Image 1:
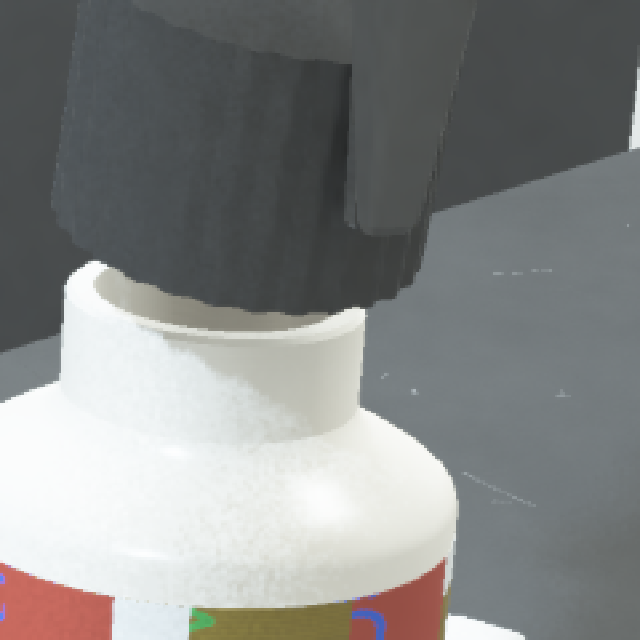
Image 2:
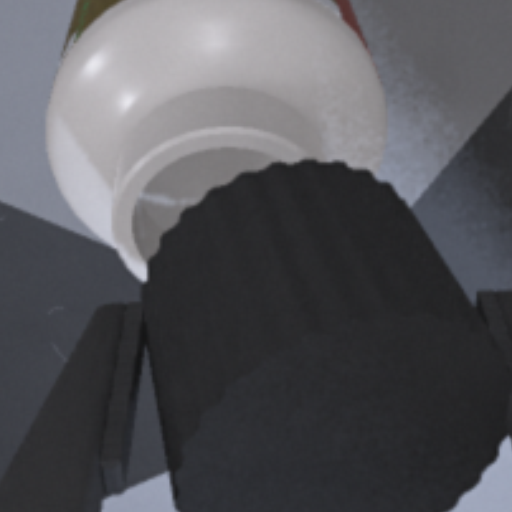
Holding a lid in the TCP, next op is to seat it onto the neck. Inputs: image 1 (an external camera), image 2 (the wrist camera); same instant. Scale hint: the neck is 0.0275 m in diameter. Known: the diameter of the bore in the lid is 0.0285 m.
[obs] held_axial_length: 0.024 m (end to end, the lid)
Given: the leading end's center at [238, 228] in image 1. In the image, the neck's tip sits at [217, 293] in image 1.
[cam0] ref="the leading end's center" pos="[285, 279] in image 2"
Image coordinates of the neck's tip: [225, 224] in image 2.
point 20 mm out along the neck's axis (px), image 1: [232, 82]
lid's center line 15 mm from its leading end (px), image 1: [265, 75]
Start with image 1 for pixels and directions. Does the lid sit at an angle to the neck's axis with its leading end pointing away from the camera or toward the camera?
away
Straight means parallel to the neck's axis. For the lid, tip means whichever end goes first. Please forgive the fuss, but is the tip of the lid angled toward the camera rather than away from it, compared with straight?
No
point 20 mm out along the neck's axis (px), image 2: [232, 350]
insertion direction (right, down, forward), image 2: [-0.11, -0.45, 0.88]
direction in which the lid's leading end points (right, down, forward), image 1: [-0.24, 0.84, 0.48]
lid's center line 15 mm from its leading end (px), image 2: [324, 380]
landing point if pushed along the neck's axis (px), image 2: [278, 233]
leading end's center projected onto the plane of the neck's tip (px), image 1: [232, 316]
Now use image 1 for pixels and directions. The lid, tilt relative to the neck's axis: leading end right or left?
left
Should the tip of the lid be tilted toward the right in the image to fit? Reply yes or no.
yes
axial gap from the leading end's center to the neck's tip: 8.3 mm
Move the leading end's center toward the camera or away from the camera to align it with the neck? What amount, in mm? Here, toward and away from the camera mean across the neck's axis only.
6.6 mm away
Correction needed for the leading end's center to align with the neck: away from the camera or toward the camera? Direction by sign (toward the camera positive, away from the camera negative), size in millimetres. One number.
-6.6
